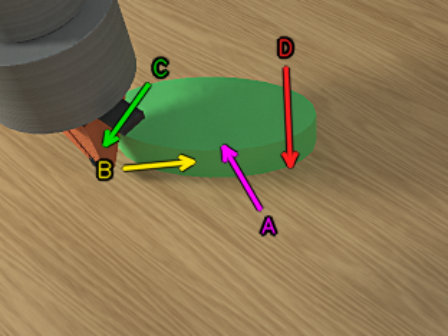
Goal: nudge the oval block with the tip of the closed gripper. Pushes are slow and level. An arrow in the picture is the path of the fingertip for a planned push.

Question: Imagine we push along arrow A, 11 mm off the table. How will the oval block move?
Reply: It slides along with almost no turn.
